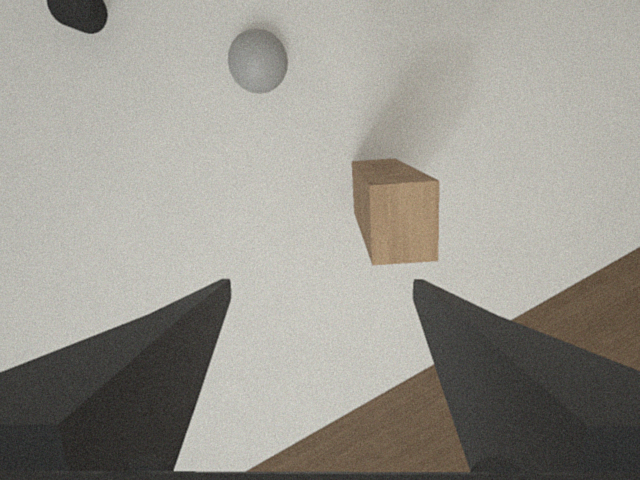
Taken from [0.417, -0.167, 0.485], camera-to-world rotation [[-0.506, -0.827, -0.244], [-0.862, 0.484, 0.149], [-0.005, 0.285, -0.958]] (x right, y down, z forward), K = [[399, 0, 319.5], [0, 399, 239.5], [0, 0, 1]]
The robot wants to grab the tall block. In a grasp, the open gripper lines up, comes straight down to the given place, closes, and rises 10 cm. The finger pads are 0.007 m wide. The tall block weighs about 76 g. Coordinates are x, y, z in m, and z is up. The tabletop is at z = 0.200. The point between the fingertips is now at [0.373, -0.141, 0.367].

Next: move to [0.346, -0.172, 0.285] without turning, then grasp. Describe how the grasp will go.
It's held firmly, and lifts cleanly.

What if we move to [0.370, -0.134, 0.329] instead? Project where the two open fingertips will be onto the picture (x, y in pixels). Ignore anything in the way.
[242, 263] and [382, 263]

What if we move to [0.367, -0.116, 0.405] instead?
[127, 419] and [367, 419]

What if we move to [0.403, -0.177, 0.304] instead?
[292, 138] and [424, 138]

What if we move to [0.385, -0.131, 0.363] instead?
[189, 267] and [366, 268]
